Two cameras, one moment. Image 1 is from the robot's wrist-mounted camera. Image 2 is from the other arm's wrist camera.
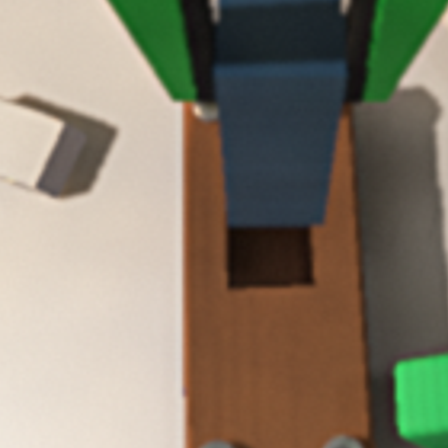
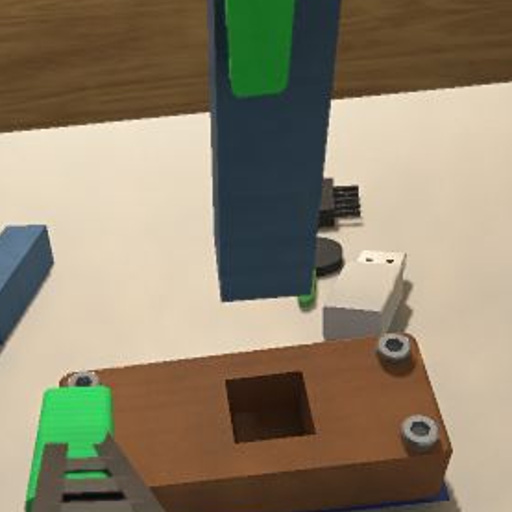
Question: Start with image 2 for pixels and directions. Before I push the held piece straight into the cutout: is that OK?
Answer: Not yet. Roll the held piece 2° counterclockwise, as seen from its back end. Shift the held piece 1.5 mm right and 1.3 mm to the far side. Then guide it straight in.
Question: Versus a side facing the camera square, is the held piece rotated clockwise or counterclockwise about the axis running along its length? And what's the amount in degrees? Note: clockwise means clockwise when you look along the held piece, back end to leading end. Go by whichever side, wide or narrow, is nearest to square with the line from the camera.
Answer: 8° counterclockwise
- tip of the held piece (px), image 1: (275,180)
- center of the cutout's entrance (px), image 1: (270,243)
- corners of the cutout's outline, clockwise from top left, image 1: (225,202), (312,199), (316,286), (226,289)
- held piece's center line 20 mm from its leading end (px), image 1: (277,125)
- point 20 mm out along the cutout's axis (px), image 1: (269,209)
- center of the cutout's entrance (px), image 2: (269,406)
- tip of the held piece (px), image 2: (261,266)
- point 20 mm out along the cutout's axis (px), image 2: (269,339)
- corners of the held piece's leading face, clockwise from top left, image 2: (214,239), (298,232), (311,295), (221,302)
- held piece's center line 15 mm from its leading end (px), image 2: (263,190)
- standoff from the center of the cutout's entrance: 39.0 mm
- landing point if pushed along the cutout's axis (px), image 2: (261,411)
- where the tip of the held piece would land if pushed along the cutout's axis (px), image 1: (276,252)
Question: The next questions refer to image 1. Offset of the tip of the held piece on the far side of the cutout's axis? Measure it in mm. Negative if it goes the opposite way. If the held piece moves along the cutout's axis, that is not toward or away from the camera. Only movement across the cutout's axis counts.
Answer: -1.6
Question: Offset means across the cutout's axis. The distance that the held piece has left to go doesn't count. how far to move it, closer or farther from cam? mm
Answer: farther, 1.6 mm
